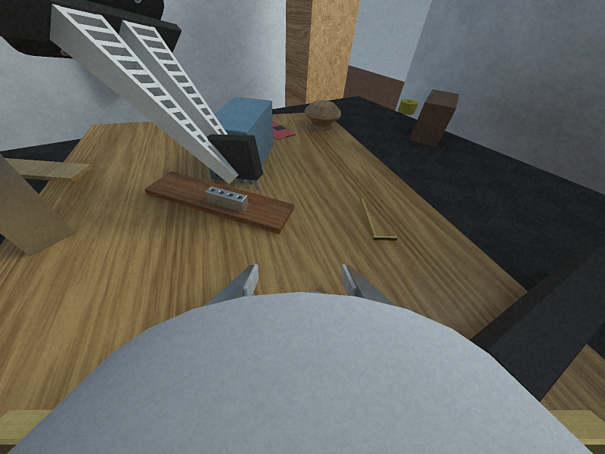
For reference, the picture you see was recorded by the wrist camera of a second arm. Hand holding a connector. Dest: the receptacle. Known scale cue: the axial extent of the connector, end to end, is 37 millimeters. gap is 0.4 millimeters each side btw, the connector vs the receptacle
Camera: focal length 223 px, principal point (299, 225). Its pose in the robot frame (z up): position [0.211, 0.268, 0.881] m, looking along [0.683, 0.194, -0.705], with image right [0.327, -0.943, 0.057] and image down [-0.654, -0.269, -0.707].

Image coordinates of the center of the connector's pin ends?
(243, 187)

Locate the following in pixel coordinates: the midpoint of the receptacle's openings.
(225, 193)

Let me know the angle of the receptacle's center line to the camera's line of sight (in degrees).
54°

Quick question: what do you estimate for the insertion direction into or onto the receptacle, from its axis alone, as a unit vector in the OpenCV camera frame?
[-0.06, 0.71, 0.70]

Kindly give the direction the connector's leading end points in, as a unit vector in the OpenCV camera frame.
[0.10, 0.75, 0.65]

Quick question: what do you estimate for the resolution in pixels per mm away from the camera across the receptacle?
0.8

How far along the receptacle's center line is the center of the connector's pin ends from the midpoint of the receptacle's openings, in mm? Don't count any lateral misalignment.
10 mm

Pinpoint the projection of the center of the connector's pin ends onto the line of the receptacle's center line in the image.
(223, 182)

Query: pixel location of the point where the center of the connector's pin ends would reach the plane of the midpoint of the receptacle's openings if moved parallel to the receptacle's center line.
(245, 198)

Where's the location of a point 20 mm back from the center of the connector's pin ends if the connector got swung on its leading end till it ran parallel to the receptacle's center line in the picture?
(239, 162)

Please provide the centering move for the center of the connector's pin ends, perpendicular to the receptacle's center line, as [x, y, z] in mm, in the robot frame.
[0.0, 16.6, 0.0]

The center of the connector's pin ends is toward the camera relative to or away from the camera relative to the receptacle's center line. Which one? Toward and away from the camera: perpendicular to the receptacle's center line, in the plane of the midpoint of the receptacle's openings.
toward

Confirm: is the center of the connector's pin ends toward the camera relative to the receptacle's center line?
yes

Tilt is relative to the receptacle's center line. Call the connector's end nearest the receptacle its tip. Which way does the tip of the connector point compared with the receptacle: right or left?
Right

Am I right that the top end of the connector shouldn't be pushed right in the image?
No

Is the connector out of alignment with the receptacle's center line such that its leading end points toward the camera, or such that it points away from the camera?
toward

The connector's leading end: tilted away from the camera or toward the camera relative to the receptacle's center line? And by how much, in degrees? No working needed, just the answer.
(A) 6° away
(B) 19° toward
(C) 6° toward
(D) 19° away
C

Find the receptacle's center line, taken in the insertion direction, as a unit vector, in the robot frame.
[0.00, 0.00, -1.00]

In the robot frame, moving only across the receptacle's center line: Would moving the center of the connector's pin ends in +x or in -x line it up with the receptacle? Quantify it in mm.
0 mm
